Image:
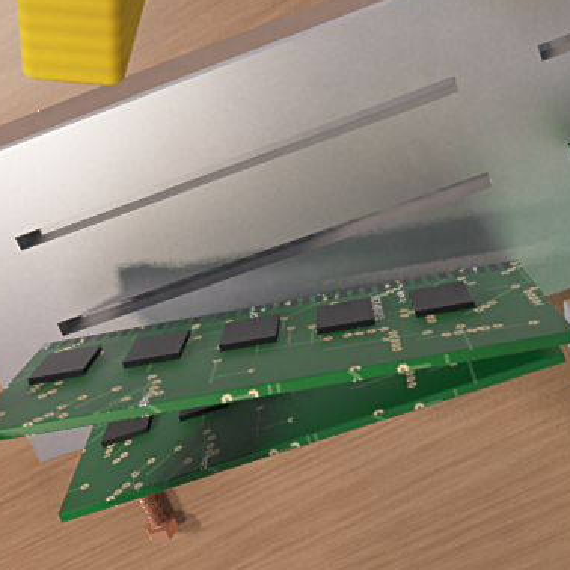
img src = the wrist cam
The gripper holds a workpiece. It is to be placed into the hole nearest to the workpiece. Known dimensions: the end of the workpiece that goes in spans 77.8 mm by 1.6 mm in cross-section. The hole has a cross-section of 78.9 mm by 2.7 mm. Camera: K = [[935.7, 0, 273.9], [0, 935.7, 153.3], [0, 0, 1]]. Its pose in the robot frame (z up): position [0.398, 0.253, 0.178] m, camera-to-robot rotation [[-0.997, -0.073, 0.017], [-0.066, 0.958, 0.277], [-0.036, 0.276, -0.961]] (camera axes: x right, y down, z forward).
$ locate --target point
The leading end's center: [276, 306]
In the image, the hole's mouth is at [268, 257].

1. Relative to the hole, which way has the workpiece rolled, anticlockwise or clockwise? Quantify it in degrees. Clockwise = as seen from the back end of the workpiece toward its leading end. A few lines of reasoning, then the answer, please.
Across its leading end, its midline runs from [56, 345] to [504, 266]
Matched to the hole, that would run from [67, 381] to [494, 228]
So it's rolled about 10° clockwise
Answer: Clockwise, 10 degrees

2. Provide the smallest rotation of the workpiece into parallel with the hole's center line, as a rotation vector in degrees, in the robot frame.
[-9, -1, 0]

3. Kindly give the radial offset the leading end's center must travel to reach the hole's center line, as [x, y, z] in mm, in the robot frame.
[2.1, -4.8, 0.0]

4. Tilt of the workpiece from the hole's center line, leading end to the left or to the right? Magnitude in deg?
Right, 2 degrees

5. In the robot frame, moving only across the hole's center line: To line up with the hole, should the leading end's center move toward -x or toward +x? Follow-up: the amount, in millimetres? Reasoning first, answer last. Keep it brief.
Move to the right ≈ -2.2 mm, along [-1.00, 0.02, 0.00]
Move away from the viewer ≈ -4.7 mm, along [0.02, 1.00, 0.00]
x: -2.2 × -1.0 + -4.7 × 0.02 = 2.1 mm
Answer: +x, 2.1 mm

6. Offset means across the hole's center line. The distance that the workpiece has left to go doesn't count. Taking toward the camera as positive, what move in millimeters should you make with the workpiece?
4.7 mm

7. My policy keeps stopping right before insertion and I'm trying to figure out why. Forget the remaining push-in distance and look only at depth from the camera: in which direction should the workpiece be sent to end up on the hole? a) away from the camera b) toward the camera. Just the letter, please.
b

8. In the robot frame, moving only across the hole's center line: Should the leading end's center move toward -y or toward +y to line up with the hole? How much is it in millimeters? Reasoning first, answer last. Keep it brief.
Move to the right ≈ -2.2 mm, along [-1.00, 0.02, 0.00]
Move away from the viewer ≈ -4.7 mm, along [0.02, 1.00, 0.00]
y: -2.2 × 0.02 + -4.7 × 1.0 = -4.7 mm
Answer: -y, 4.7 mm

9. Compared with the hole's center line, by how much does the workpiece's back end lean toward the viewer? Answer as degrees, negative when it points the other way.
+9

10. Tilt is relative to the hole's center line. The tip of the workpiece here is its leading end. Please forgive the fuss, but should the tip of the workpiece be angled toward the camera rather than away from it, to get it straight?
Yes

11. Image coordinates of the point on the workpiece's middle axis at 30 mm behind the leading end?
[265, 372]

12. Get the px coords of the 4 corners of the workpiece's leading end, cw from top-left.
[55, 341], [503, 261], [505, 271], [57, 350]

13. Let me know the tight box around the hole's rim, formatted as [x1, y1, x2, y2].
[60, 173, 489, 335]

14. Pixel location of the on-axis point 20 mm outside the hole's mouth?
[262, 308]

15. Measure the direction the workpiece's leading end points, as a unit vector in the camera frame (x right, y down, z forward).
[0.05, -0.12, 0.99]

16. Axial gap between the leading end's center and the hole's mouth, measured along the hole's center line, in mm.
9.2 mm

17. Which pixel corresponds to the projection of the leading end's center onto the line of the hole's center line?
[265, 278]

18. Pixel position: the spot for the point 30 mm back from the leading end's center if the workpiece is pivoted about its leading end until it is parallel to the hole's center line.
[268, 405]

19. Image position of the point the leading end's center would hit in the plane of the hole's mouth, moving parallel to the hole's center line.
[278, 283]

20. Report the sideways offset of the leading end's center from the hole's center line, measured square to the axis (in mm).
5.2 mm
